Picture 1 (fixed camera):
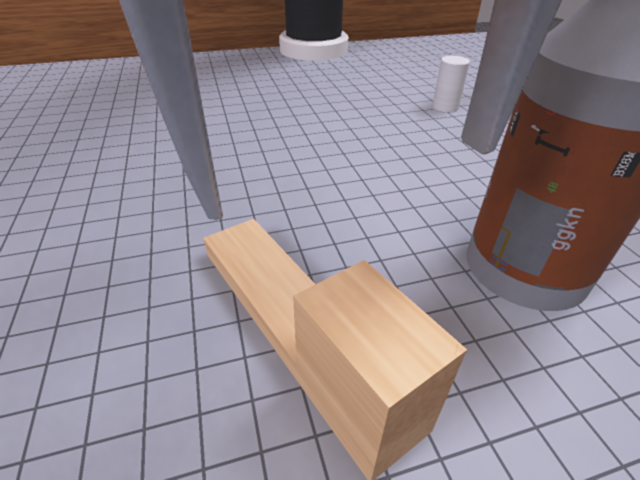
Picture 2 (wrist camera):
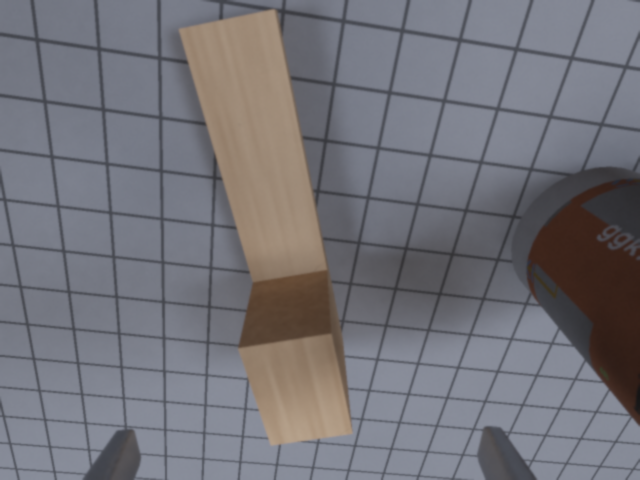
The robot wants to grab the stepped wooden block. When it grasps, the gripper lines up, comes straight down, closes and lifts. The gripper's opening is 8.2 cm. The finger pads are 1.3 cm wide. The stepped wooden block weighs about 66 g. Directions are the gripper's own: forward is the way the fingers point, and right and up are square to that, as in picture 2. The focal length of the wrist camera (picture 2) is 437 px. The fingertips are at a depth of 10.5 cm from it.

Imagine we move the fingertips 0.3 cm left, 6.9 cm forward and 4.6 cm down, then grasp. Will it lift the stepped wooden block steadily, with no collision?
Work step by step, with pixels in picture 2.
Open fingertips: (208, 379) and (400, 378)
Their height above the table: 2.2 cm
Way in: clear.
The fingers overlap it by 3.0 cm from their tips.
Width at the pads: 3.0 cm
Once gripped, the pads press on it about 5° from head-on.
Weight: about 66 g
Center of mass: (289, 286), 4.4 cm horizontally from the middle of where it's gripped
The pads can hold that.
Answer: Yes.

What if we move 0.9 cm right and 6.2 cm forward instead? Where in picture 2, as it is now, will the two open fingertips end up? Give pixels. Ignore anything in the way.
(223, 297) and (445, 297)

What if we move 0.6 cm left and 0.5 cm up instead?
(109, 431) and (459, 428)

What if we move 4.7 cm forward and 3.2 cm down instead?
(199, 393) and (422, 392)

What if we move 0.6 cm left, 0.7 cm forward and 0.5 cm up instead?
(120, 407) and (451, 405)

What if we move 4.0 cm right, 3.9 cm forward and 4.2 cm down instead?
(306, 432) and (530, 430)
